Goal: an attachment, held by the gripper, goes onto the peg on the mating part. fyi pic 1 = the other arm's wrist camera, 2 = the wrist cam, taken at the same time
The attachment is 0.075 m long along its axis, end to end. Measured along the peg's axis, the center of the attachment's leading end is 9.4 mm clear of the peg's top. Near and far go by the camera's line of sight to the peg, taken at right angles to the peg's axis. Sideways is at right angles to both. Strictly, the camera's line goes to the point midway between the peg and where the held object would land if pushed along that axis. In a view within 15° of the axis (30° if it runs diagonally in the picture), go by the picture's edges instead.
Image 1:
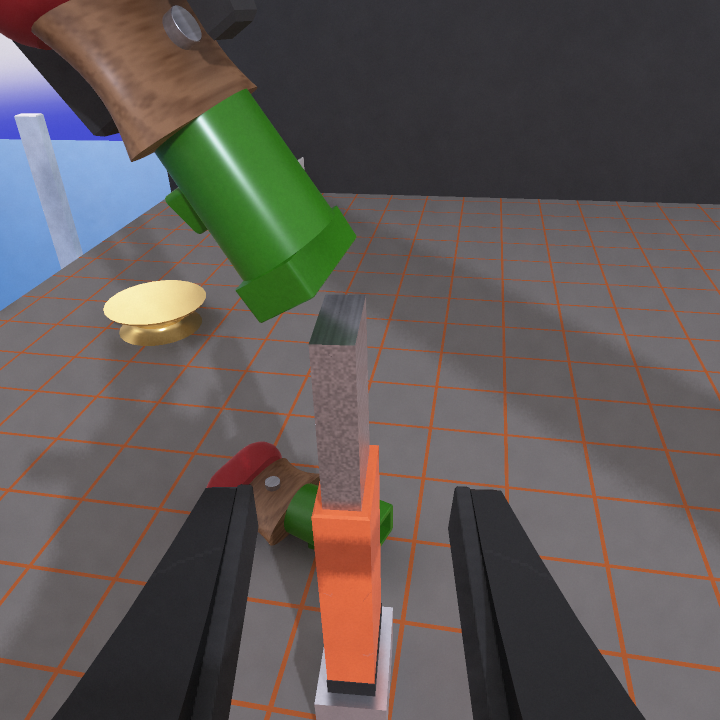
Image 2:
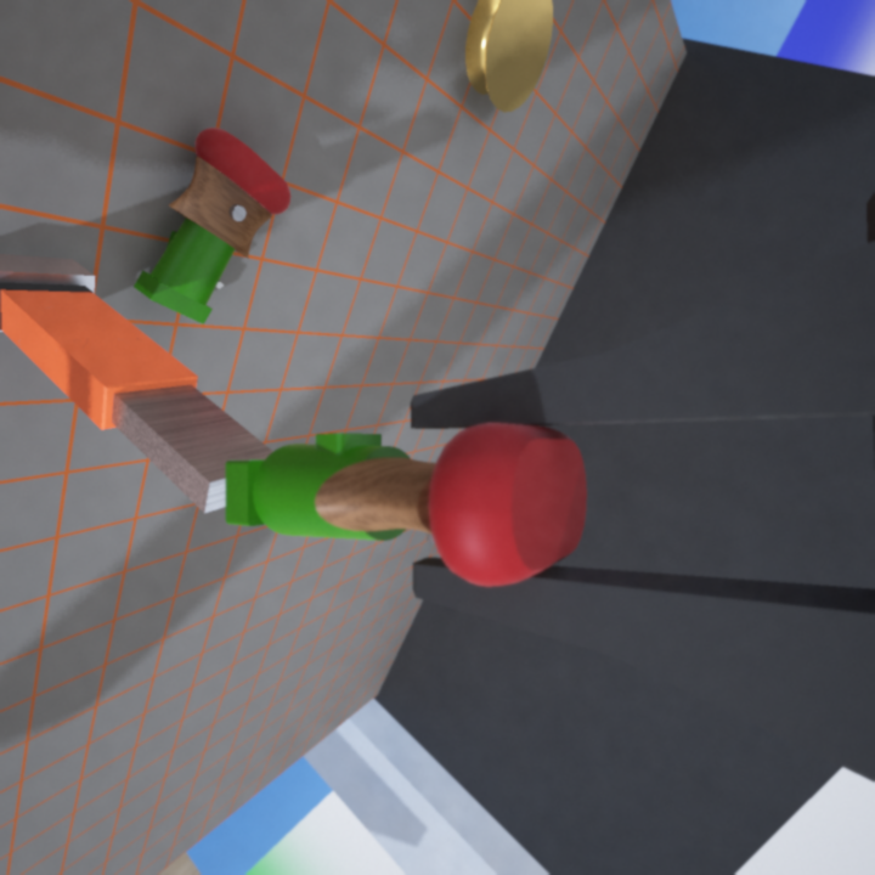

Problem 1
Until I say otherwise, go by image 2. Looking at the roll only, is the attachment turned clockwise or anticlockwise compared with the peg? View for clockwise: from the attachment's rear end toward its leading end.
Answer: clockwise
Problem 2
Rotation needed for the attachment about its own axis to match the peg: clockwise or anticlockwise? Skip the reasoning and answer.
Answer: anticlockwise
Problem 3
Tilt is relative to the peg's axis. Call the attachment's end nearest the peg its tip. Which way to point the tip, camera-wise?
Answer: Toward the camera.
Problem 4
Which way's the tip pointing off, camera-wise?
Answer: Away from the camera.
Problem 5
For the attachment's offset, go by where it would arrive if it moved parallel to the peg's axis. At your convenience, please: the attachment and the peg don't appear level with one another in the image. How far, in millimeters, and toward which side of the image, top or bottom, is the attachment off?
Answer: Toward the top, 4 mm
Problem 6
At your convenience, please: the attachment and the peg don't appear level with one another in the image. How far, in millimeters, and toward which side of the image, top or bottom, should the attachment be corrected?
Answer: Toward the bottom, 4 mm
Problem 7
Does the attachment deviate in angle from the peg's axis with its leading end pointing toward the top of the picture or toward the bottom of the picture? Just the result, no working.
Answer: down
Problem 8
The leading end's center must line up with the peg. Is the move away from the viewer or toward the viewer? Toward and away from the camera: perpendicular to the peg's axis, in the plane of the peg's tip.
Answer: away
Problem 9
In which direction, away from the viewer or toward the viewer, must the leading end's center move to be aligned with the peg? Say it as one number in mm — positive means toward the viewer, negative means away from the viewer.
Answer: -4
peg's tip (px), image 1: (339, 318)
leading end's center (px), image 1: (311, 278)
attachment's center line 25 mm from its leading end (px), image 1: (239, 175)
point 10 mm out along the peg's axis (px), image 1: (337, 276)
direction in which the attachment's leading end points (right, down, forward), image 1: [0.54, 0.76, 0.36]
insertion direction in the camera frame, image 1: [0.03, 0.85, 0.53]
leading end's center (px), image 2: (273, 488)
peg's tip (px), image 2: (247, 486)
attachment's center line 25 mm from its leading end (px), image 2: (347, 491)
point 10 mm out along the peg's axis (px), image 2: (270, 506)
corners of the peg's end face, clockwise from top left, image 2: (210, 482), (285, 461), (279, 489), (204, 513)
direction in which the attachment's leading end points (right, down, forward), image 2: [-0.84, 0.02, 0.54]
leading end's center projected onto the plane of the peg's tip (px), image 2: (251, 468)
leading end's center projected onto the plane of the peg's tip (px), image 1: (314, 317)
